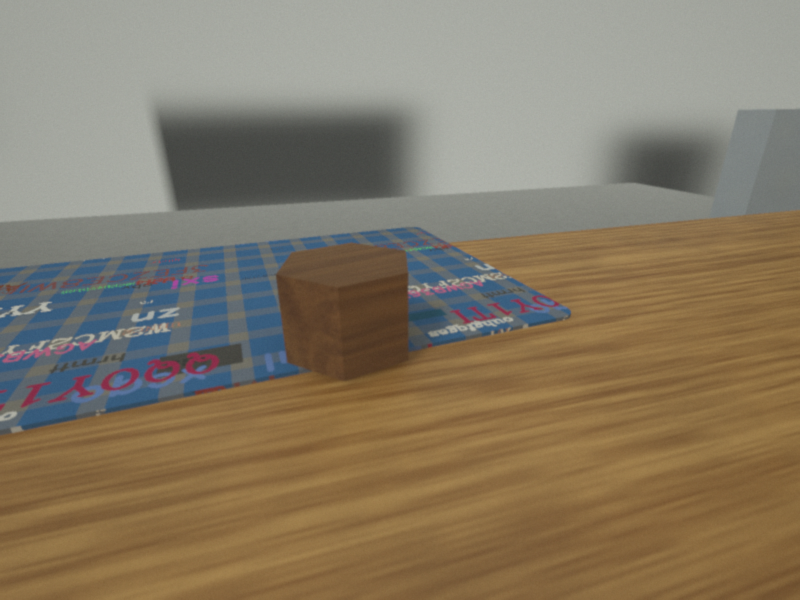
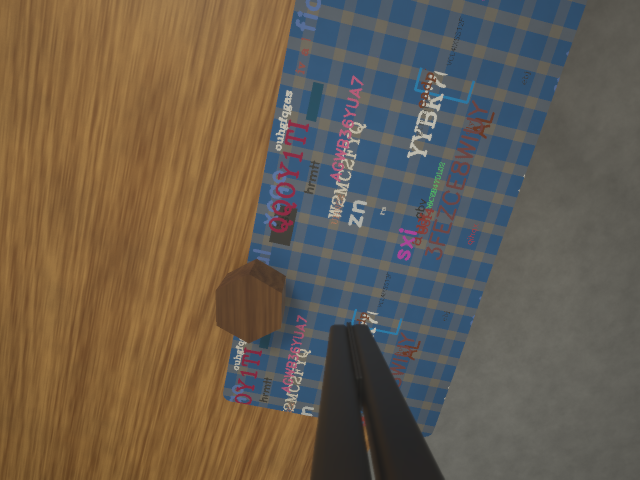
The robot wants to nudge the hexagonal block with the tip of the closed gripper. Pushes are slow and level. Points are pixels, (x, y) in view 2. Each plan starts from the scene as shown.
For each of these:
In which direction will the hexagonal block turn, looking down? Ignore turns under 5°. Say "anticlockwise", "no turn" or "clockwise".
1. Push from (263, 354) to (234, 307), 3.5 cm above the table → clockwise
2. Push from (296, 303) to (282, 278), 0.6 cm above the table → anticlockwise
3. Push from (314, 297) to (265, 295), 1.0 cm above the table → no turn
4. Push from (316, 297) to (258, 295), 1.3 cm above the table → no turn
